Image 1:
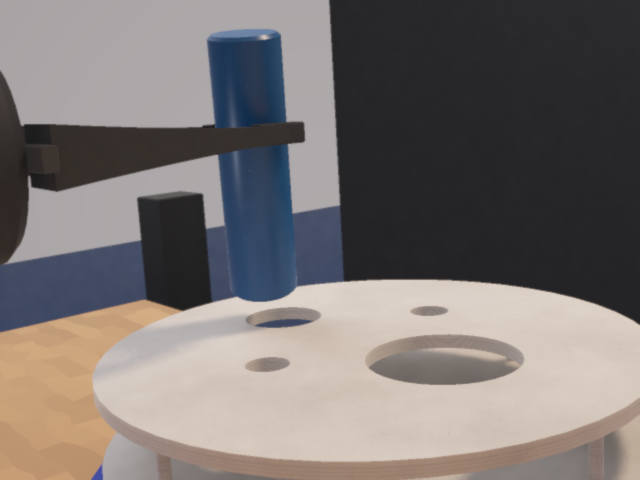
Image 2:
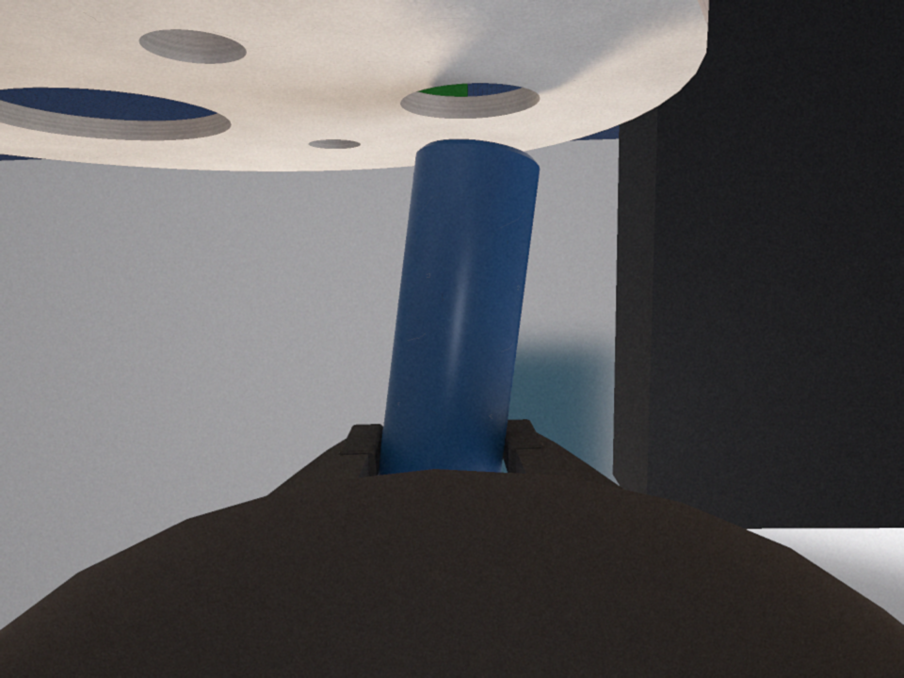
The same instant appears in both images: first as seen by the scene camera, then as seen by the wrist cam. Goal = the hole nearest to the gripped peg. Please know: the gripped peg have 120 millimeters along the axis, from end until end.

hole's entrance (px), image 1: [283, 317]
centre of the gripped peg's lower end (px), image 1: [264, 289]
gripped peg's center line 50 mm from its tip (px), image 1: [256, 189]
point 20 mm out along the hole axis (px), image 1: [280, 277]
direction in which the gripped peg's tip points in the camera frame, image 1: [0.05, 0.93, 0.35]
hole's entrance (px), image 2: [469, 103]
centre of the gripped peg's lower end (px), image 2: [478, 157]
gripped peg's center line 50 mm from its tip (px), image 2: [454, 351]
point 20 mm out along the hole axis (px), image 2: [471, 180]
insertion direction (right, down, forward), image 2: [-0.03, -0.99, -0.16]
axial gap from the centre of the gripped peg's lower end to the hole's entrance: 15 mm
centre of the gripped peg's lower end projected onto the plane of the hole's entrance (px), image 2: [477, 93]
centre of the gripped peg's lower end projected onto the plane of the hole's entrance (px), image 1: [266, 320]

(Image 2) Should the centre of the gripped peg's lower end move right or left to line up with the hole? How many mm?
left, 2 mm

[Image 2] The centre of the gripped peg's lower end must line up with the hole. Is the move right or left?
left

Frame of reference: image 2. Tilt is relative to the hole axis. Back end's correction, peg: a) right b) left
a

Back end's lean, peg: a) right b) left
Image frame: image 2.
b

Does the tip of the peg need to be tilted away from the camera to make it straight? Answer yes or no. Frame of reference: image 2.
no

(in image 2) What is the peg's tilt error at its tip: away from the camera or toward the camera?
The tip is off by 6.8° away from the camera.

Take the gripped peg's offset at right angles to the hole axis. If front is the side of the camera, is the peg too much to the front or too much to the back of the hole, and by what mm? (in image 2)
Too much to the front, 9 mm.

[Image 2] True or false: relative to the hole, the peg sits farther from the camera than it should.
False
